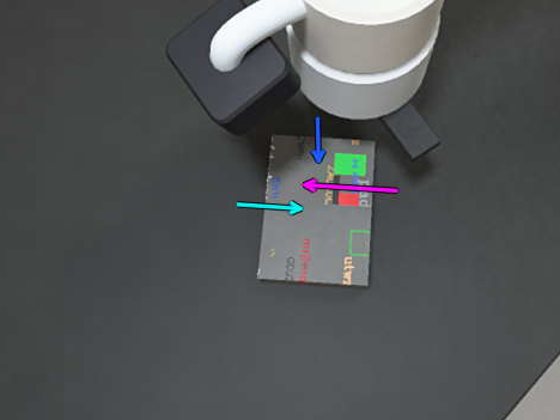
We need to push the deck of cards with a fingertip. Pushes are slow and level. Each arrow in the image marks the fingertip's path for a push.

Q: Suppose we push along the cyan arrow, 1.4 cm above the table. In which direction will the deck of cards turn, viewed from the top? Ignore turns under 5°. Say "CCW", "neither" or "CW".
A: neither

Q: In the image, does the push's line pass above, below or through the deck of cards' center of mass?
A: Through it

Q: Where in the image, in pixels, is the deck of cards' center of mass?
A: [318, 211]

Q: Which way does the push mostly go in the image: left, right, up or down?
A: right

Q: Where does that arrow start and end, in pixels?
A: From [238, 204] to [300, 208]
